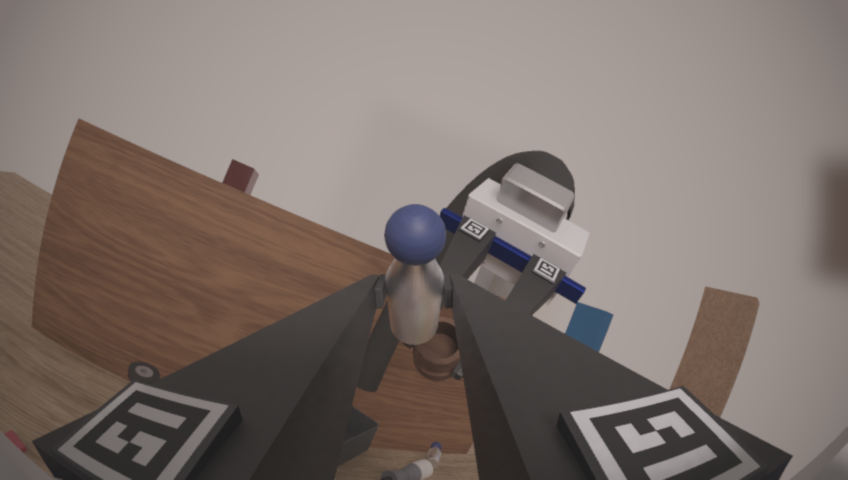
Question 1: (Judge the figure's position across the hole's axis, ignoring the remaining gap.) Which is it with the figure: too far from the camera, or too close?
Too close to the camera, 3 mm.
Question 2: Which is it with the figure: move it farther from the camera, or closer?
Move it farther from the camera, 3 mm.
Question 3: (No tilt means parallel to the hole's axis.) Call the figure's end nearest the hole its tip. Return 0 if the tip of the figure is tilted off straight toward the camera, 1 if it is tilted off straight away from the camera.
0
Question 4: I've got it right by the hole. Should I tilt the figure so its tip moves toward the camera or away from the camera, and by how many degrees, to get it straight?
Tip away from the camera, 6°
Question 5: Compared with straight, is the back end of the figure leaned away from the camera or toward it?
Away from the camera
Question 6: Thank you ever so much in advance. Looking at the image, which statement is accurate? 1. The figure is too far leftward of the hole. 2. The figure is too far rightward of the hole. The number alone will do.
1
